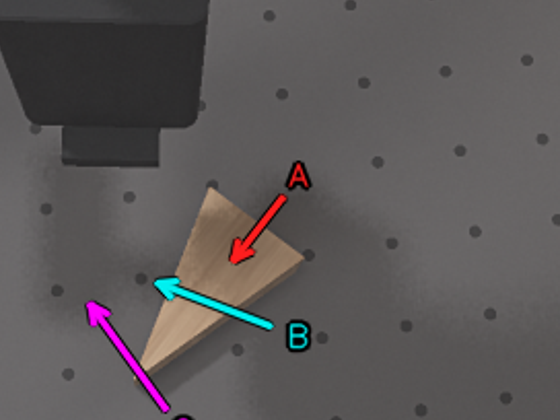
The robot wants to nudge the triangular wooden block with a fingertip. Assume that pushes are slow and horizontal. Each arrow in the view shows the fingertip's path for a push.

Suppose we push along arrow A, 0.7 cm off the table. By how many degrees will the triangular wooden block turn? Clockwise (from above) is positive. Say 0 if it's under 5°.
0
